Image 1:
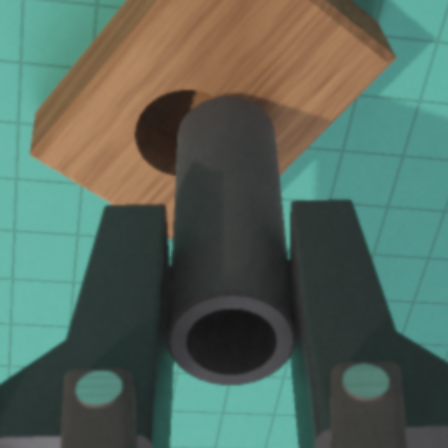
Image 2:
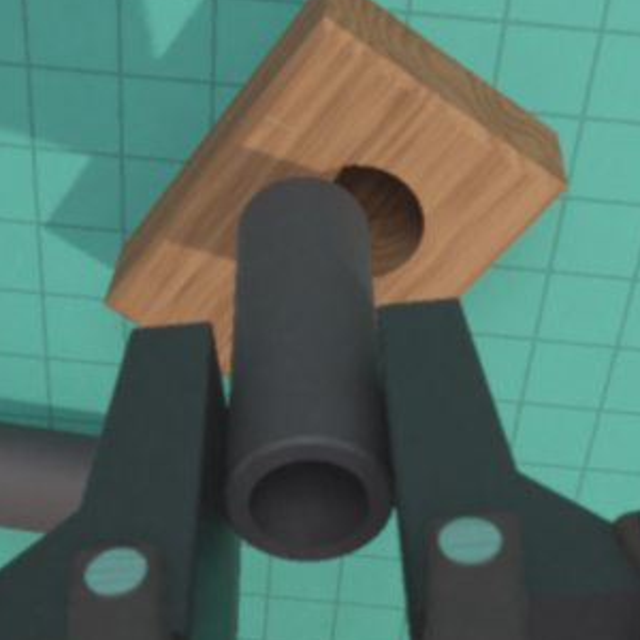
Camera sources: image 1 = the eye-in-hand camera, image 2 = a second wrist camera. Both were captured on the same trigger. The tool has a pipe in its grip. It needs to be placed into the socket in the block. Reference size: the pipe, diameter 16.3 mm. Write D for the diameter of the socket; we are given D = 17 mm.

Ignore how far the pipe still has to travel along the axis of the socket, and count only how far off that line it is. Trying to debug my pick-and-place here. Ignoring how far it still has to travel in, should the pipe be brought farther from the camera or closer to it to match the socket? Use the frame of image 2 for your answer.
Closer
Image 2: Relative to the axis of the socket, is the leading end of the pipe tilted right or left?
left
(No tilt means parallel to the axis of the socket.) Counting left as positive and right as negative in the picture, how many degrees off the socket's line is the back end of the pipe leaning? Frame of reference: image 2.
-5°
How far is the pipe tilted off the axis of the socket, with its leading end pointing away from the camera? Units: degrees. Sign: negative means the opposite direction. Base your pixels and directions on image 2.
1
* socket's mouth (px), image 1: (185, 134)
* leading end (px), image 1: (226, 139)
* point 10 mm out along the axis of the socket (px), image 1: (189, 167)
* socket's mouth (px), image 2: (357, 224)
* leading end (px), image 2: (302, 233)
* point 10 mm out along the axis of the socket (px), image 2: (354, 268)
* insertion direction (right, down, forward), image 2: [0.06, -0.59, 0.81]
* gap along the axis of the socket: 2.0 mm
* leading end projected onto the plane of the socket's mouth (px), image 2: (303, 225)
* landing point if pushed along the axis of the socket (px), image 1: (225, 133)
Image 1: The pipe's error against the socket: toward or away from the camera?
Away
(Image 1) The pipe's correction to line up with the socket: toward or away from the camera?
Toward
